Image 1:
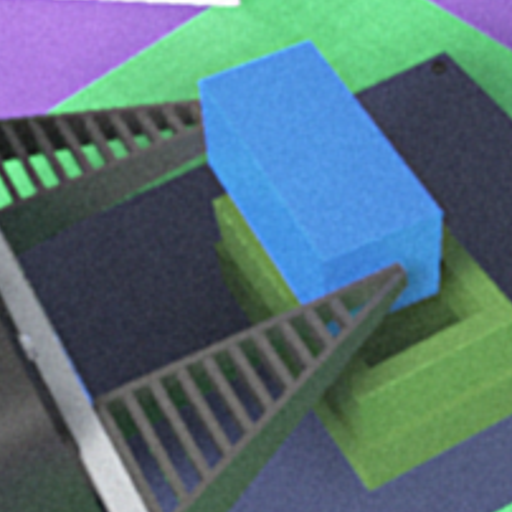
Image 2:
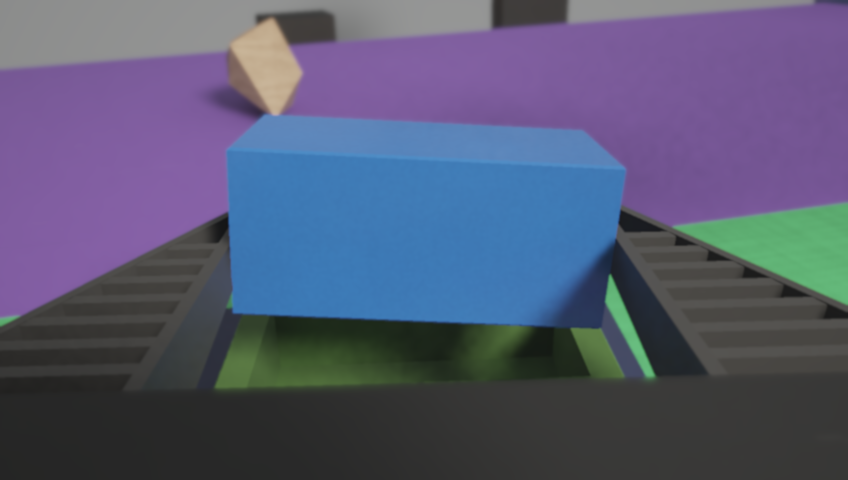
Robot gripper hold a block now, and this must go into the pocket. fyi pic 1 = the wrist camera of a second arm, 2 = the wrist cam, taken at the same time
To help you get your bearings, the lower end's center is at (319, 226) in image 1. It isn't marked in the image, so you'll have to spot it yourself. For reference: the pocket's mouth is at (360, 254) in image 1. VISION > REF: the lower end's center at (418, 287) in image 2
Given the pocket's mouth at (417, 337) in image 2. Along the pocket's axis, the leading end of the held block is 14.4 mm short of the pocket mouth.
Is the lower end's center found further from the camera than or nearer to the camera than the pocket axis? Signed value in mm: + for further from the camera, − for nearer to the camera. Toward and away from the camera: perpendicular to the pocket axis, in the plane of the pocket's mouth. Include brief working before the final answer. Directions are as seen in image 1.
Image 1: lower end at (319, 226), pocket at (360, 254)
Image 2: lower end at (418, 287), pocket at (417, 337)
Let g be the gap along the axis, d the offset away from image 1's camera, and s the offset to the right in image 1
s ≈ -7.4 mm
In image 1 it looks 7.1 mm out along the axis: 0.67 g + 0.74 d + 0.01 s = 7.1
In image 2 it looks 0.4 mm across the axis (right is positive): -0.93 d + 0.36 s = 0.4
Solving: g = 14.3 mm, d = -3.3 mm
Answer: -3.3
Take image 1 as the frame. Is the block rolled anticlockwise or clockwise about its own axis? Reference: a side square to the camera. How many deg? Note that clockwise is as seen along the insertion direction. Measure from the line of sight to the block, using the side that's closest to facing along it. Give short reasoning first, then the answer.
Across its lower end, its midline runs from (265, 248) to (372, 204)
Square to the camera, that would run from (258, 228) to (380, 223)
So it's rolled about 26° anticlockwise
Answer: 26° anticlockwise
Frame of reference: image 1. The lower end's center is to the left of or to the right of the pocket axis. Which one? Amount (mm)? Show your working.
Lower end at (319, 226), pocket at (360, 254)
Gap along the axis ≈ 14.4 mm
Pushed straight in, it lands at (328, 272)
Its miss has a component of 34.7 px to the left
Scale that way ≈ 4.67 px/mm
Offset = 34.7 / 4.67 = 7.4 mm
Answer: 7.4 mm left
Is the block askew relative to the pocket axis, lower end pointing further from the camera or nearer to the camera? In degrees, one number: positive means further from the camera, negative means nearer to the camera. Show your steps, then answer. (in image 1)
Lower end at (319, 226)
20 mm back along its center line: (316, 158)
If it were straight, that would be at (306, 156)
The difference has a component of 3.4 px nearer to the camera
At about 3.59 px/mm, that's 3.4 / 3.59 = 0.9 mm
Its rear end leans asin(0.9 / 20) = 3° that way, so its lower end points further from the camera
Answer: 3
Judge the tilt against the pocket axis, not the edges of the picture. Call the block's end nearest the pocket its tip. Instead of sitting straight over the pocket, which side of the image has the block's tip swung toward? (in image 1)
Left
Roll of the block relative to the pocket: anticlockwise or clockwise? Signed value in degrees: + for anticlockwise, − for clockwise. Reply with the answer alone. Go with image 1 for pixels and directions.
-1
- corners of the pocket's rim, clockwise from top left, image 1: (245, 204), (352, 153), (485, 309), (369, 369)
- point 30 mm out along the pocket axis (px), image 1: (344, 154)
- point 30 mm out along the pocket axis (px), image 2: (412, 179)
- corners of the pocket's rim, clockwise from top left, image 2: (272, 305), (556, 294), (590, 375), (245, 389)
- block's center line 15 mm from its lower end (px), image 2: (423, 198)
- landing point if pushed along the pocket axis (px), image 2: (420, 363)
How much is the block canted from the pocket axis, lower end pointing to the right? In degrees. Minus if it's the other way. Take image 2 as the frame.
-4
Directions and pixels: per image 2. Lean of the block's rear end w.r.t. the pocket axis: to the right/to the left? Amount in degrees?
4° right
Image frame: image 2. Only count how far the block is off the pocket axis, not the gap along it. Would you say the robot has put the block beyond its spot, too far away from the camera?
No
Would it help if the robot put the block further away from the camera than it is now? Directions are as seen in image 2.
Yes
